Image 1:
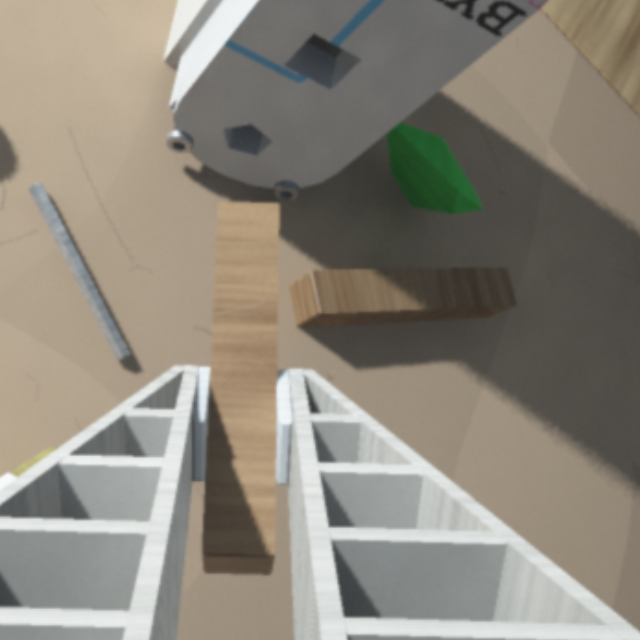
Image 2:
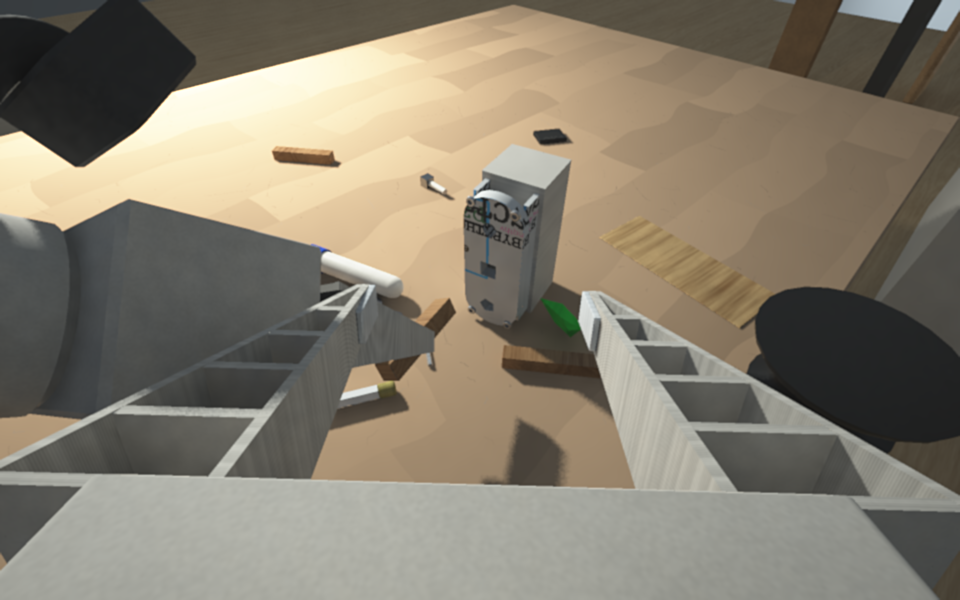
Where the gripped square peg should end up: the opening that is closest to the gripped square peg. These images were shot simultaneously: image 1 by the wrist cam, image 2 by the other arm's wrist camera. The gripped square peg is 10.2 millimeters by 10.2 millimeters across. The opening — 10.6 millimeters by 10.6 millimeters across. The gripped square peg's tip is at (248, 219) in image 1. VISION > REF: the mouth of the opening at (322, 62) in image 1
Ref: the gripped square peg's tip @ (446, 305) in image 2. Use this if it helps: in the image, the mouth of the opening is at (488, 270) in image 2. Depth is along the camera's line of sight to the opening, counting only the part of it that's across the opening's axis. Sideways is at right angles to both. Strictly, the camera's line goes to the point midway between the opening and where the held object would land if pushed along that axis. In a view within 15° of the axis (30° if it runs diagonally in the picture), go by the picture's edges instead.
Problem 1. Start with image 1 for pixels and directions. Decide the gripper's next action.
Tilt the gripped square peg's back end 8° to the left and 5° further from the camera, pivoting on its tip. Turn it 28° clockwise, as seen from its back end. Move the gripped square peg 8.1 mm to the right. Then slide it straight in.
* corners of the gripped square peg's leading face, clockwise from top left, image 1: (220, 201), (276, 203), (274, 235), (221, 234)
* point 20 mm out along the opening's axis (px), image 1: (307, 152)
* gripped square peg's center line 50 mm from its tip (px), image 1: (239, 496)
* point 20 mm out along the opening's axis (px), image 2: (471, 289)
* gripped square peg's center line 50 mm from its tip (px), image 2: (398, 359)
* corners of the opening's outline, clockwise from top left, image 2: (480, 260), (496, 266), (495, 279), (480, 273)
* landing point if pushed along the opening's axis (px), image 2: (477, 270)
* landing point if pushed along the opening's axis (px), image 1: (279, 54)
